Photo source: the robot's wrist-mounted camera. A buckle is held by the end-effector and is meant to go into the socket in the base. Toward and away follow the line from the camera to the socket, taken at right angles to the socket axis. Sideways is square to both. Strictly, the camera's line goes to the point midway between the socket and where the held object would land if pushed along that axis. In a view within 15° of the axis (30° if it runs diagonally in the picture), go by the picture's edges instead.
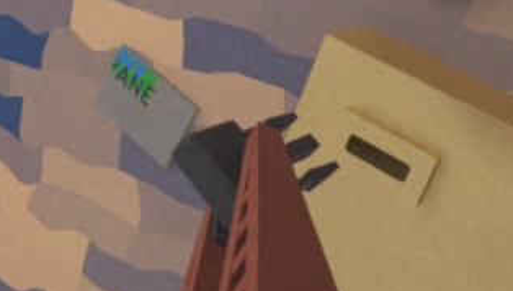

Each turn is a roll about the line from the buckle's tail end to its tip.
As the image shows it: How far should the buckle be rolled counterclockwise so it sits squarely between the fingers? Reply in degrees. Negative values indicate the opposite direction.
11
